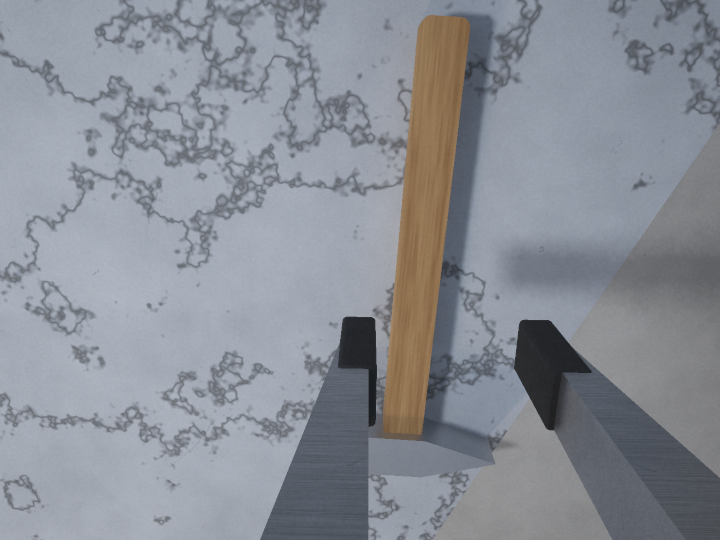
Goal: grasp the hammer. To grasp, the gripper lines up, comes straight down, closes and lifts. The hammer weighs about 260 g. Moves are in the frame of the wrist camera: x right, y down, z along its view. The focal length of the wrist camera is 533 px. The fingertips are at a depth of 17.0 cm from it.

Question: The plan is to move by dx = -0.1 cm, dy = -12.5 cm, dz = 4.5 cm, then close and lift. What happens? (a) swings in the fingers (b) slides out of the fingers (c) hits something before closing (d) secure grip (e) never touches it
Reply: a

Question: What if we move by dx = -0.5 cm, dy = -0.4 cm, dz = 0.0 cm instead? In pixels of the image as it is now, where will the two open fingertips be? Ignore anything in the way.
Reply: (360, 328) and (501, 331)

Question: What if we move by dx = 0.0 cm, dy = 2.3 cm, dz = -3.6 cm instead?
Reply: (378, 454) and (557, 457)

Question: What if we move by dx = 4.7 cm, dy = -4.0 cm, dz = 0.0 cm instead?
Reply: (522, 218) and (664, 220)

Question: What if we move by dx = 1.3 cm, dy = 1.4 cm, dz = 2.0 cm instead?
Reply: (410, 373) and (536, 376)

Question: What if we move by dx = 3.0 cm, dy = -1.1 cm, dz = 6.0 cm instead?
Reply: (440, 297) and (545, 299)

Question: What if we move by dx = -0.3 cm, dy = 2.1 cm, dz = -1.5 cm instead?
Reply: (367, 423) and (521, 426)

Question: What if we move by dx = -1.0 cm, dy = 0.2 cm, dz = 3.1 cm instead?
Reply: (346, 335) and (465, 338)

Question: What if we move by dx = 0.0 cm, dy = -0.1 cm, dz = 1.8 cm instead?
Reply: (373, 333) and (501, 335)
